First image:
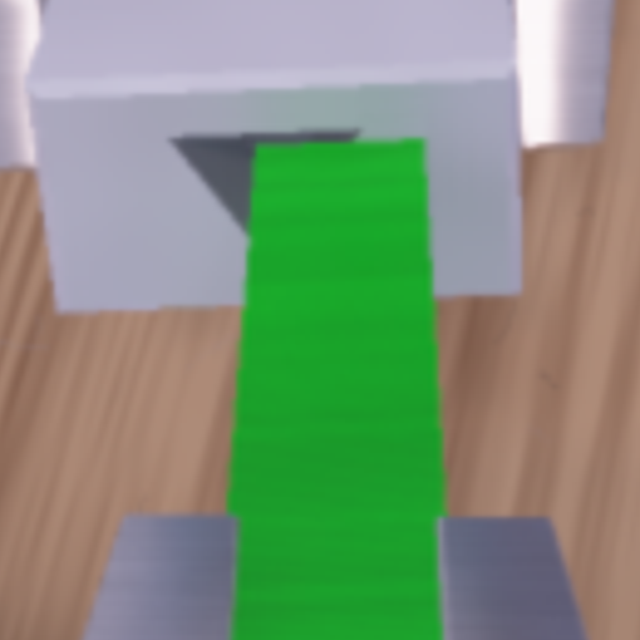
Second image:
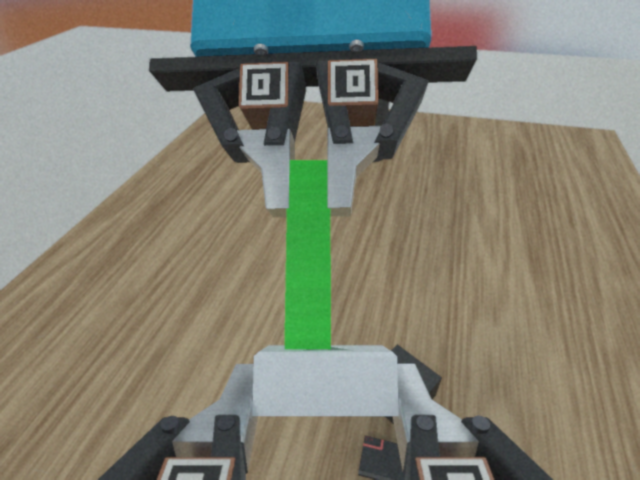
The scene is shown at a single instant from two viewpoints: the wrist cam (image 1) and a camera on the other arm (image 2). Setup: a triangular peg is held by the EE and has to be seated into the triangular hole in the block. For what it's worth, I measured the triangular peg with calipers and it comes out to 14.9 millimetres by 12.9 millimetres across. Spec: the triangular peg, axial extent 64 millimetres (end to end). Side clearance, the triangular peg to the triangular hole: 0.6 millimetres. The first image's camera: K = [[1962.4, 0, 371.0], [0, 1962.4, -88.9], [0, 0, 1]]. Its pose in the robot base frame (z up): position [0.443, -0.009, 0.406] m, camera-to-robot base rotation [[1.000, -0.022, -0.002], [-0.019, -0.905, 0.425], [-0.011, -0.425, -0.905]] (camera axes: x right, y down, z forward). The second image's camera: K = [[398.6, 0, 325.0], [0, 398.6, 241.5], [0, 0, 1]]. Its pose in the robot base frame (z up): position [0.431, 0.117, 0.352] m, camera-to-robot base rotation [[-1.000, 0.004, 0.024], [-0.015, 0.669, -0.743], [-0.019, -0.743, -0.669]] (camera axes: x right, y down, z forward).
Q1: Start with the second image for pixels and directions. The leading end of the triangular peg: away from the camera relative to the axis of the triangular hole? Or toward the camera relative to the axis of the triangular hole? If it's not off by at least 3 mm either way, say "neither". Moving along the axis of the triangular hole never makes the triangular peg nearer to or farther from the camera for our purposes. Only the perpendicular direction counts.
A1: neither

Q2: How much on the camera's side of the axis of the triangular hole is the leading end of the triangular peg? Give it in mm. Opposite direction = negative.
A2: -0.6

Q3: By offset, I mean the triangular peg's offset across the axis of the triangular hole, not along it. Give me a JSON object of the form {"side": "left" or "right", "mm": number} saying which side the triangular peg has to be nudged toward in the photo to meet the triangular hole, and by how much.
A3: {"side": "right", "mm": 6.7}

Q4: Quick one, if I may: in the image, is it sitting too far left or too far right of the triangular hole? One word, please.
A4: left

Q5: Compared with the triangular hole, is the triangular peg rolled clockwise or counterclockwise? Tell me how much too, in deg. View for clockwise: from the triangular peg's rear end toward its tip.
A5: Counterclockwise, 0.5 degrees

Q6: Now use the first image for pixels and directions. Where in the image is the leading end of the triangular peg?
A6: (343, 182)

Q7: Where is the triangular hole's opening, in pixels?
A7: (267, 180)

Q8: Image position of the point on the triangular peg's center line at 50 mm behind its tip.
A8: (339, 613)

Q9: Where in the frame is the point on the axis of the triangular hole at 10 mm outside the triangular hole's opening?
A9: (263, 247)

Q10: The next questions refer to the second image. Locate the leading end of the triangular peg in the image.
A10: (308, 348)

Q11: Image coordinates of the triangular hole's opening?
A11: (328, 348)

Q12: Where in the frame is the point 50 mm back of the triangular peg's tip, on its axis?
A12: (309, 201)

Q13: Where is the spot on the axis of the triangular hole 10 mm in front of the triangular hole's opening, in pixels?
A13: (328, 318)

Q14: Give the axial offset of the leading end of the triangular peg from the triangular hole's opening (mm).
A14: 0.1 mm

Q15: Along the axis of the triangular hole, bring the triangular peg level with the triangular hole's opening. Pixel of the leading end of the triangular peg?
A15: (308, 348)

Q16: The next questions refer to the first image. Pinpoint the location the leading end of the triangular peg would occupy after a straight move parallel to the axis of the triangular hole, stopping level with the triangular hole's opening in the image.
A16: (343, 181)
